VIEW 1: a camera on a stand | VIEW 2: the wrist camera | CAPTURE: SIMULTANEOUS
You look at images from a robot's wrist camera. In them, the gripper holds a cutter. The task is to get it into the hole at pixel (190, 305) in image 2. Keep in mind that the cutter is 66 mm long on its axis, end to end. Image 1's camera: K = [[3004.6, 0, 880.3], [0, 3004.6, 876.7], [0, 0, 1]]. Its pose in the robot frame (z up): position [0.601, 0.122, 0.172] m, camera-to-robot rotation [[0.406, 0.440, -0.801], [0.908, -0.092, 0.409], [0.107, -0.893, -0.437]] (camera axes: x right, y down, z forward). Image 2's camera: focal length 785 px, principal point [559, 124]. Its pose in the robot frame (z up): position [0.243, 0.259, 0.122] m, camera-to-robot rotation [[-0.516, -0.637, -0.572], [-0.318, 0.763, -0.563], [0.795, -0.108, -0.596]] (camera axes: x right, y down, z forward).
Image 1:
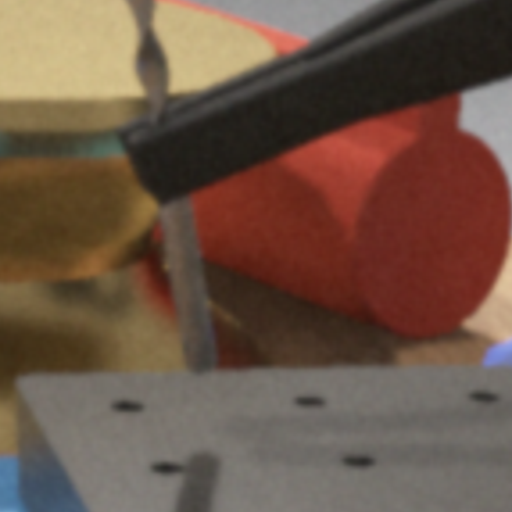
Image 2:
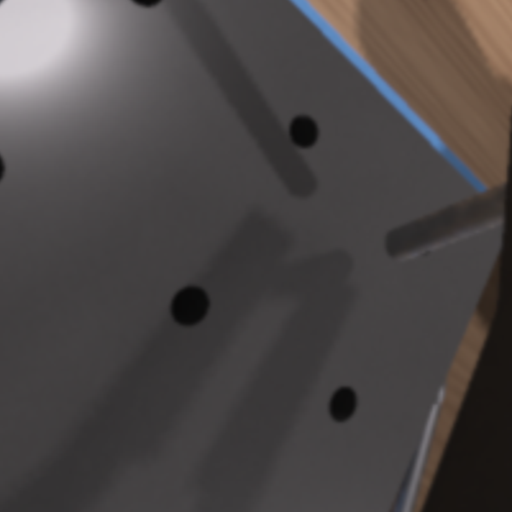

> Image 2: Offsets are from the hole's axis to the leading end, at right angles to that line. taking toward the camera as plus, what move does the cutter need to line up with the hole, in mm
+23.7 mm
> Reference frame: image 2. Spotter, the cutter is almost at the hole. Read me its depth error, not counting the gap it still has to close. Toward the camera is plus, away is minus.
-23.7 mm
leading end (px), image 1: [202, 367]
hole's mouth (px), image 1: [358, 461]
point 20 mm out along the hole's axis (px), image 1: [362, 326]
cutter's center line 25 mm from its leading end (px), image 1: [175, 207]
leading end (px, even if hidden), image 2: [395, 245]
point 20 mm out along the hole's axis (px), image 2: [288, 311]
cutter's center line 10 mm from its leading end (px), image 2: [444, 226]
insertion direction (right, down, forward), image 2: [-0.80, 0.11, 0.60]
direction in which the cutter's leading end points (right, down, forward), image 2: [-0.76, 0.34, 0.55]
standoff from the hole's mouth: 9.2 mm
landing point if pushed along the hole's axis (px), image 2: [353, 246]
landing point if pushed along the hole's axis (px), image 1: [201, 429]
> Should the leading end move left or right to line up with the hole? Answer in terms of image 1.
right
